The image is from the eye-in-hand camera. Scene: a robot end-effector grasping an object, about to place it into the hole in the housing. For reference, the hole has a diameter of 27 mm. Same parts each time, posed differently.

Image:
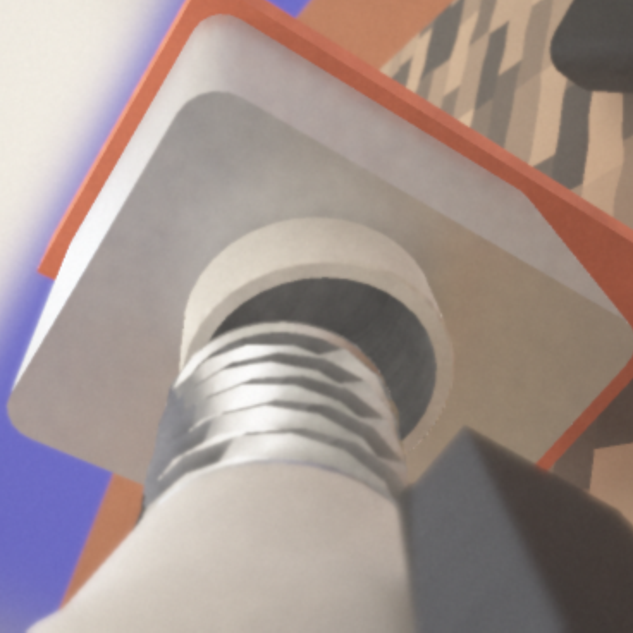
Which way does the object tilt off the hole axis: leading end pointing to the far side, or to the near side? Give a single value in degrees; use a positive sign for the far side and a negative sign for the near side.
6

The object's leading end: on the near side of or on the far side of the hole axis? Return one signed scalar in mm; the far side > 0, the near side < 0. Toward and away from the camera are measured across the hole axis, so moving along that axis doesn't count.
2.5
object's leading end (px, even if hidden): x=280, y=417

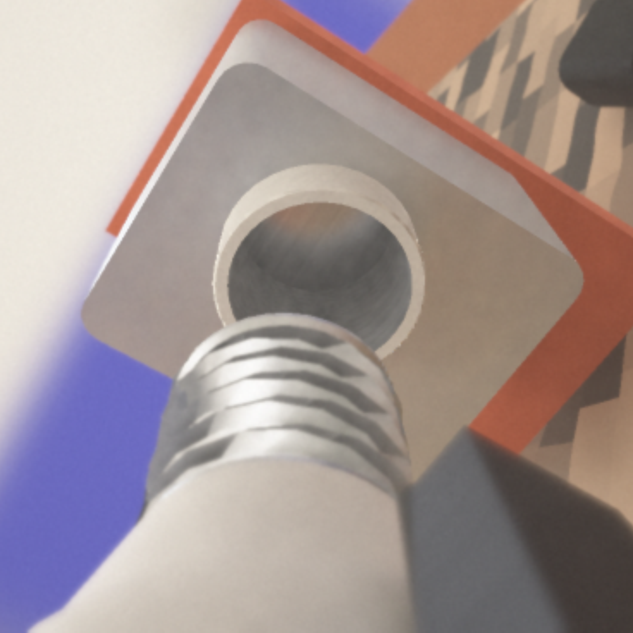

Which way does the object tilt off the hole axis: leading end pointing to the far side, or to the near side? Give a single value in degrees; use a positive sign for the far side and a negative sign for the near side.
1

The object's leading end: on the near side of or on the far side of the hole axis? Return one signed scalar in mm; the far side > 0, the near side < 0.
-0.4
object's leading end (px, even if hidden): x=284, y=410

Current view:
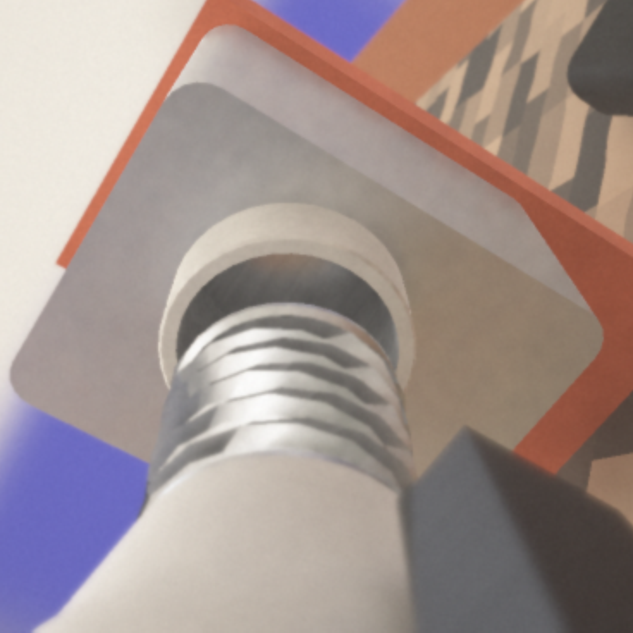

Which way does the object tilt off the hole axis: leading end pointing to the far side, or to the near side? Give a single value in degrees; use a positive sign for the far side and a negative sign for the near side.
0

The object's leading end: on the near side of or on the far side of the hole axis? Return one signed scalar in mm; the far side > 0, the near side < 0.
0.0
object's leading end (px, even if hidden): x=286, y=399

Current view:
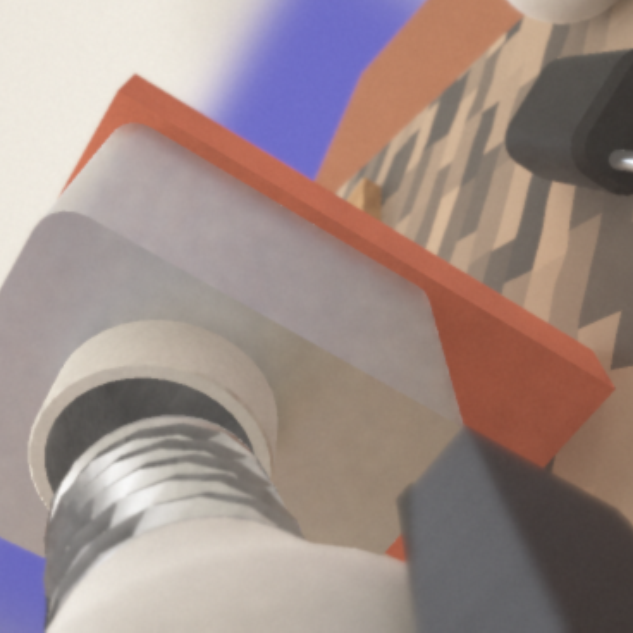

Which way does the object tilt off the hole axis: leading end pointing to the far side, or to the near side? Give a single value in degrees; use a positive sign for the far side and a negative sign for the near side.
18

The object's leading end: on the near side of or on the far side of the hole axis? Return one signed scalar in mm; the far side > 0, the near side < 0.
-2.5
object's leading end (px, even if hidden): x=163, y=518

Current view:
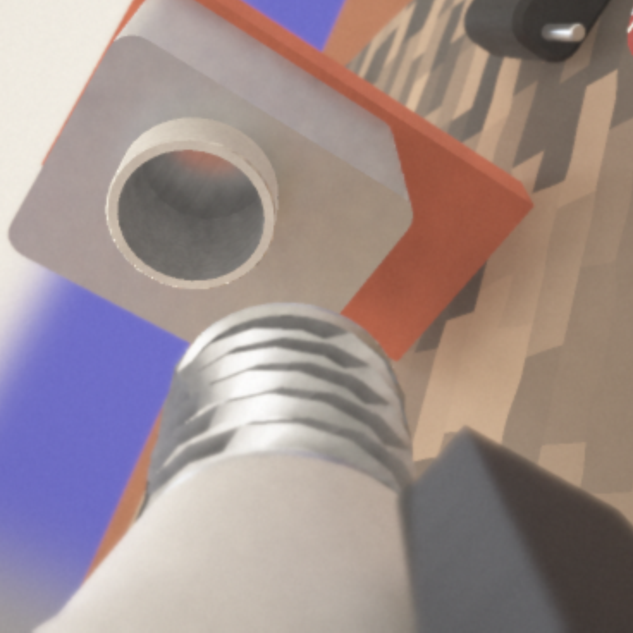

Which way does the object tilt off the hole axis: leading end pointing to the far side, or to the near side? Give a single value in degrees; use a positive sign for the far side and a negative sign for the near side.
5

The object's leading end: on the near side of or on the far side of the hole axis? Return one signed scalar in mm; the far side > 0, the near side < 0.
-12.7
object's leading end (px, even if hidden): x=286, y=399

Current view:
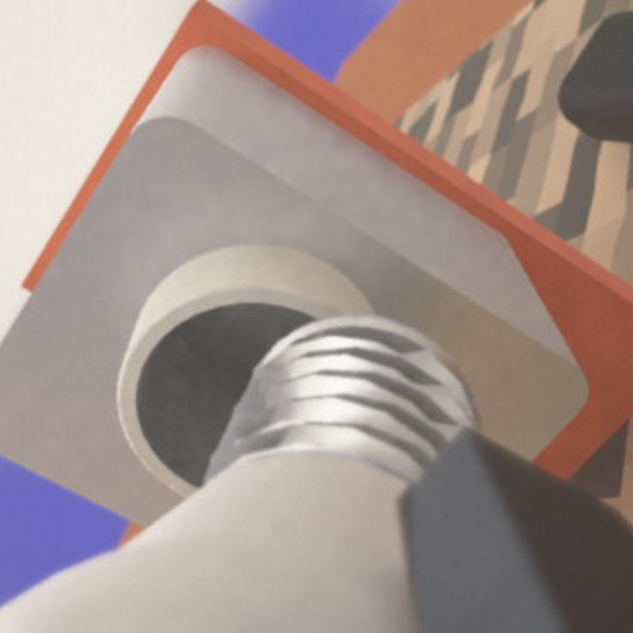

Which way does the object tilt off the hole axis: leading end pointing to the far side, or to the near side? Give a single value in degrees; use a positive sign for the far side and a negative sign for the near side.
3

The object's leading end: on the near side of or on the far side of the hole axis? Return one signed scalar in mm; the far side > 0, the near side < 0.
-1.1
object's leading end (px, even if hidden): x=363, y=413

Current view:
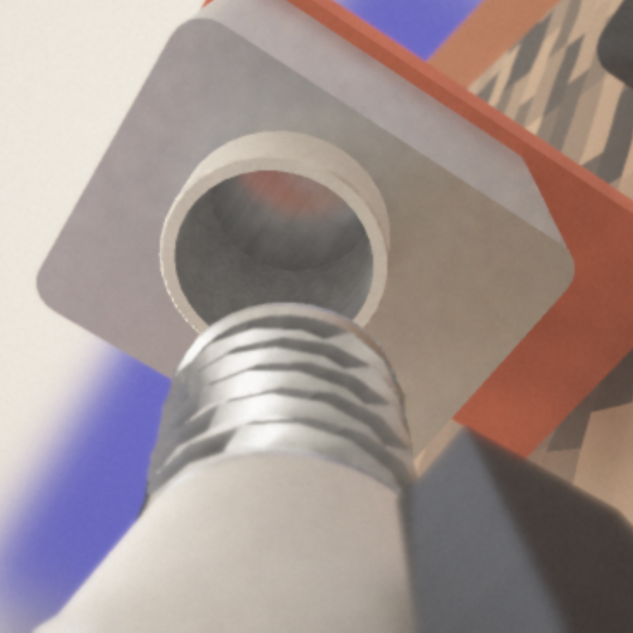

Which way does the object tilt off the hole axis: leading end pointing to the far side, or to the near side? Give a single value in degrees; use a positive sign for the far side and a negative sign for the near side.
1

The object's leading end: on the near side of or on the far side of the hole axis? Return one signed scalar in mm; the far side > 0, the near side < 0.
4.1
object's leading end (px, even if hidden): x=286, y=399
